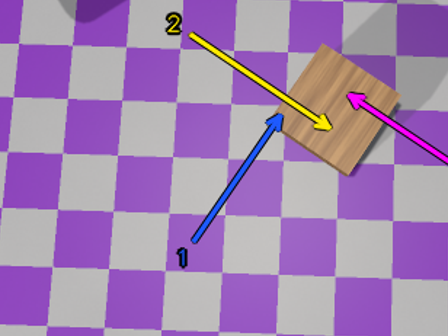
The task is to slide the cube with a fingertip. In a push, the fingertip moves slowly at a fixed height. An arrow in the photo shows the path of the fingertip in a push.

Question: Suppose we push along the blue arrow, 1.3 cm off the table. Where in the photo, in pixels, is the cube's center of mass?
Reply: (335, 113)

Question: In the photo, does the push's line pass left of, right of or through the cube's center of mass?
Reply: Left of it

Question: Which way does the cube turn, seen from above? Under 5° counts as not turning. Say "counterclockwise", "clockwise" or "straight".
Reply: clockwise
